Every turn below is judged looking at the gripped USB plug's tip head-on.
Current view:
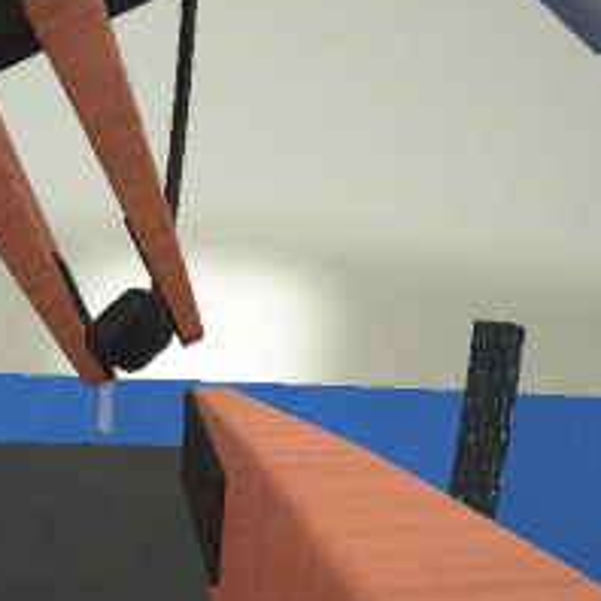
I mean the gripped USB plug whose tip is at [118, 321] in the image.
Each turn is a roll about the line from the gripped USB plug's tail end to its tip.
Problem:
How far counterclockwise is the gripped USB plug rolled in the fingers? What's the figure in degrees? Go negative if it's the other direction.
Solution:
18
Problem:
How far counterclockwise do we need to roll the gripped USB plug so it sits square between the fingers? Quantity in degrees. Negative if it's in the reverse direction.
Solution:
-18
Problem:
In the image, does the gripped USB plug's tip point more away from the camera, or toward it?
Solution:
toward
